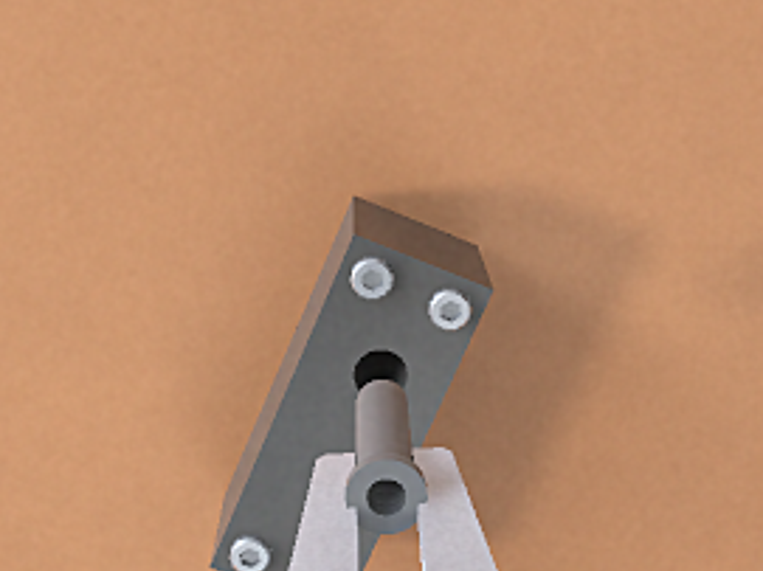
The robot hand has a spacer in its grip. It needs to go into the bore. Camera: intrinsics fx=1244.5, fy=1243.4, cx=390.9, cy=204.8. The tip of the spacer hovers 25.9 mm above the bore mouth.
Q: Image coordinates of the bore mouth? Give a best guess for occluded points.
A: (380, 375)
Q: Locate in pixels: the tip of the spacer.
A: (382, 403)
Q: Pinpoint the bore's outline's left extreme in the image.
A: (353, 377)
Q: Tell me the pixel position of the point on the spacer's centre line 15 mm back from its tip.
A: (384, 448)
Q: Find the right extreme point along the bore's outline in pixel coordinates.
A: (407, 373)
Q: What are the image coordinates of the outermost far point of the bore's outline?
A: (382, 400)
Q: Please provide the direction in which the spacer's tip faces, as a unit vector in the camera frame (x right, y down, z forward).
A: [-0.03, -0.24, 0.97]
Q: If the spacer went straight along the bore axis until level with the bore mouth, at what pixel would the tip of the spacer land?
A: (378, 341)
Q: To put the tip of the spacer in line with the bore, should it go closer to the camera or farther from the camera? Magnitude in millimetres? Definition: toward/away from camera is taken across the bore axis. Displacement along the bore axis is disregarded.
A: 6 mm farther
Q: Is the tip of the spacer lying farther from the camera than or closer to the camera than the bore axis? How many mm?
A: 6 mm closer
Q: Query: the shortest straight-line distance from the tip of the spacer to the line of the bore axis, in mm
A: 6
